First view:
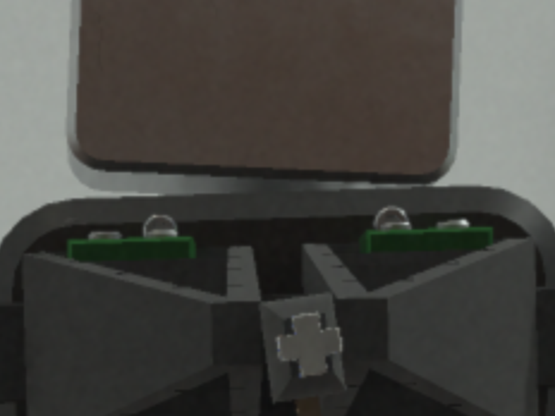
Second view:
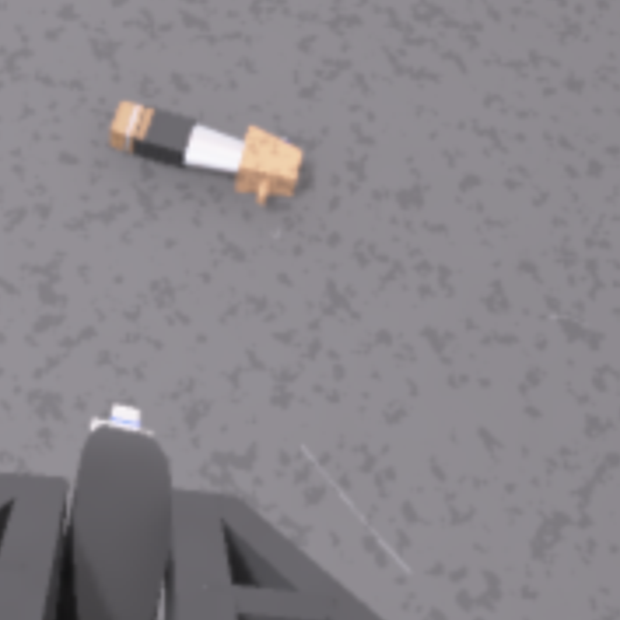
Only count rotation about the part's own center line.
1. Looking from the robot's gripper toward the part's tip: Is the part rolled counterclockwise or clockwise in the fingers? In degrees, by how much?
Clockwise, 7°
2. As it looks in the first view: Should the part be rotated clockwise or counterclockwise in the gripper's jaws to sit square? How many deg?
Clockwise, 7°
